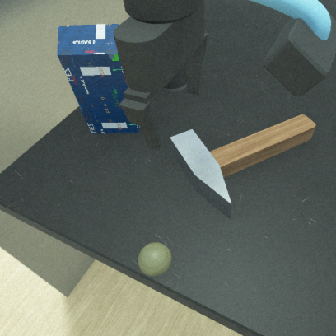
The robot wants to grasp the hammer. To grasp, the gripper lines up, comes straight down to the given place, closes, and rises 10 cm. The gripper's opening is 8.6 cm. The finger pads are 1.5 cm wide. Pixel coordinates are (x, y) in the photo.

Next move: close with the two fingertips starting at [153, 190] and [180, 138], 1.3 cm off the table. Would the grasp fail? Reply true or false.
true
